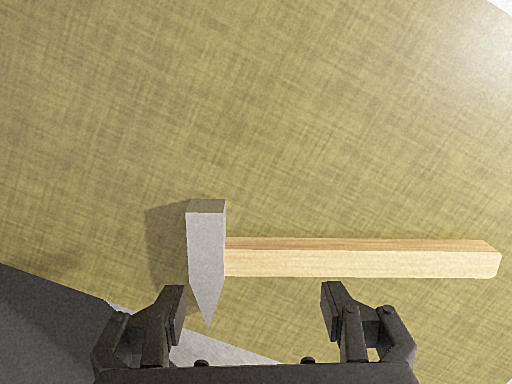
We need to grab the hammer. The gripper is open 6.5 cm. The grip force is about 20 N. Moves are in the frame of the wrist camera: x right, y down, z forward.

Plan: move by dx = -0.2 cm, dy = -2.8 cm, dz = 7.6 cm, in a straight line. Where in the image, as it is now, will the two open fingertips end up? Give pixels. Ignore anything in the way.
(205, 223) and (297, 221)

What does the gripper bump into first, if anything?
Nothing

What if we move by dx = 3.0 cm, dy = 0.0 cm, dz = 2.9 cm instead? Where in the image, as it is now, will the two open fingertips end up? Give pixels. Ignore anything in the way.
(250, 281) and (364, 278)

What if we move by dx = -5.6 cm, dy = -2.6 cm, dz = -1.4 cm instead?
(52, 248) and (200, 245)
